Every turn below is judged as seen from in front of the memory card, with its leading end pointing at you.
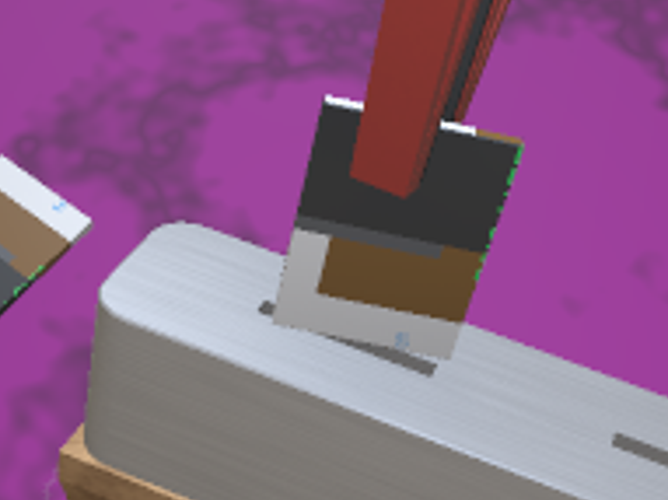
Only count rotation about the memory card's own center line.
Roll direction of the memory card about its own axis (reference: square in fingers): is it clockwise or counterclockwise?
clockwise

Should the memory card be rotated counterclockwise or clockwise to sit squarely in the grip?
counterclockwise
